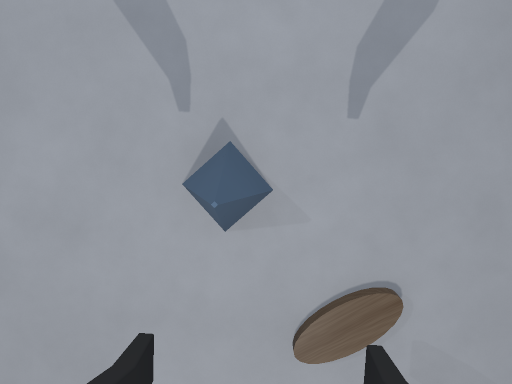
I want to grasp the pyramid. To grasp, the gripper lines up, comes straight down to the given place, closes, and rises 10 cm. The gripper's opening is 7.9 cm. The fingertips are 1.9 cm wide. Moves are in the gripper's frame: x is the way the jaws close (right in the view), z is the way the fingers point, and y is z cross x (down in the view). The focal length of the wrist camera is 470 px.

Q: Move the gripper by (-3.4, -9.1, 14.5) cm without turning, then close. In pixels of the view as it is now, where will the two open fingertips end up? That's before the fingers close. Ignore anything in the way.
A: (157, 118) and (277, 123)

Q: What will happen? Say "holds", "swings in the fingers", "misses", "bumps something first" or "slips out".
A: misses
